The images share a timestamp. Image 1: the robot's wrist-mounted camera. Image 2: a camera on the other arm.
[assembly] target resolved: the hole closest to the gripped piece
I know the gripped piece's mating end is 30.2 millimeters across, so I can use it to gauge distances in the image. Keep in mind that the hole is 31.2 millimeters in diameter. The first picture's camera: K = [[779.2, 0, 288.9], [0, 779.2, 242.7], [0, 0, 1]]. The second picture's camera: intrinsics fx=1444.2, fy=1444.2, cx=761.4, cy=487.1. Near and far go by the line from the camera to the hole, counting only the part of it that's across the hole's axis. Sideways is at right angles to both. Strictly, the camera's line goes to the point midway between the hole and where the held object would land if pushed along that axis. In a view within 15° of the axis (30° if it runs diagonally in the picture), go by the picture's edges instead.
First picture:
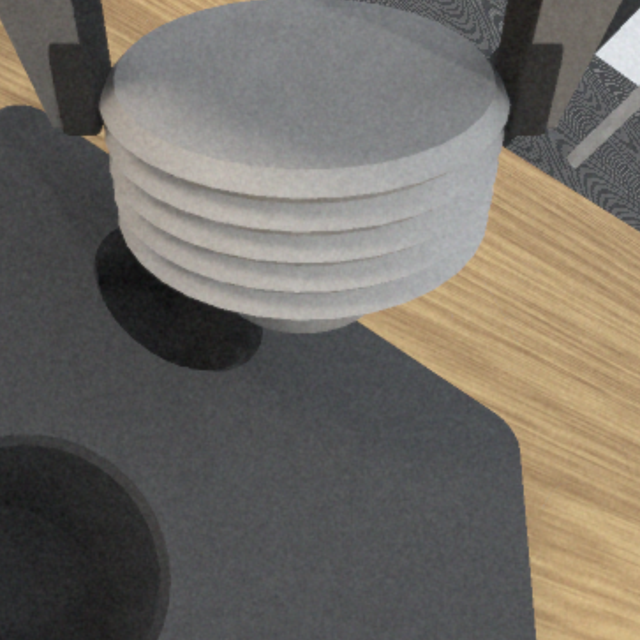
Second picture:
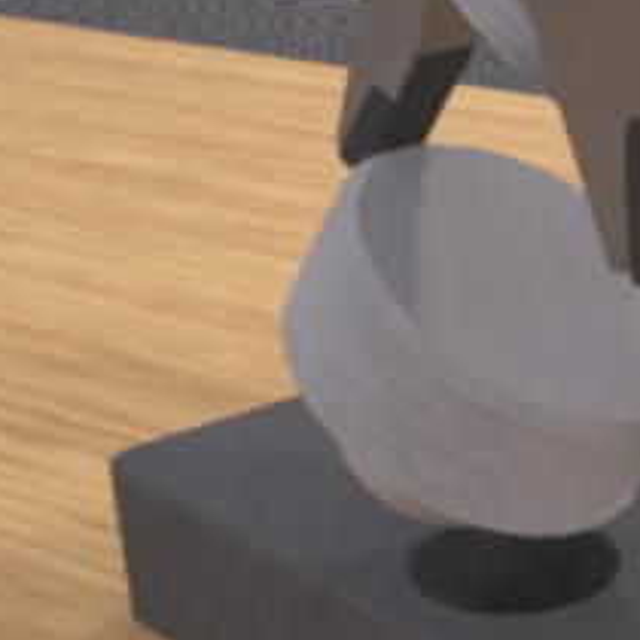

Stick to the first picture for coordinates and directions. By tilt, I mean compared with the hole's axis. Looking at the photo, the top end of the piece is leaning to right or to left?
left

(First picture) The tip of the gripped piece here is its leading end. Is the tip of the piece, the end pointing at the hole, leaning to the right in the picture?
Yes

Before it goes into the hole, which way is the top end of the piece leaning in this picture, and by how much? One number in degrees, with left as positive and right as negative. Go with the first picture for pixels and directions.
31°

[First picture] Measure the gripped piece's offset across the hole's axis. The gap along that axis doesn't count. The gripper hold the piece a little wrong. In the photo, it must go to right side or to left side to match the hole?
Left side

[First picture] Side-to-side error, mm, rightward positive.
14 mm

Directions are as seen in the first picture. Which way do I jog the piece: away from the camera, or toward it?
toward

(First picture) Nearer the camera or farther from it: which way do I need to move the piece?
Nearer the camera.
